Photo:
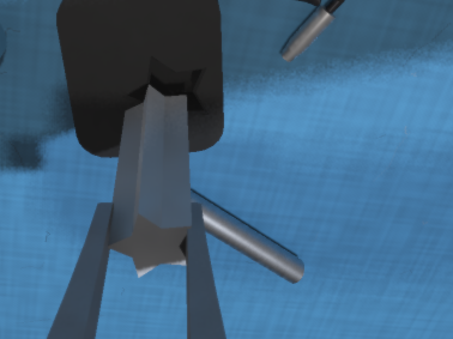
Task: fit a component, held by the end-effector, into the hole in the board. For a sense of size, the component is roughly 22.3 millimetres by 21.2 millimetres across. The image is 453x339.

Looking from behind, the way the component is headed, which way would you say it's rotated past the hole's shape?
Clockwise.
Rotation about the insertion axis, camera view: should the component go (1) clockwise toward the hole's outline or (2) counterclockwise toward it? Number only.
2
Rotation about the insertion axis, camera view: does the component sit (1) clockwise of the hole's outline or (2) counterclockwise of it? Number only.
1
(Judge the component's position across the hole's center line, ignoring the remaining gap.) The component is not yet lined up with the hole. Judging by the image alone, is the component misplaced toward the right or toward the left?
Toward the left
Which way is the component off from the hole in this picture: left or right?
left
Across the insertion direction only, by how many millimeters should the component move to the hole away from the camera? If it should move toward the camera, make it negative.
-6 mm
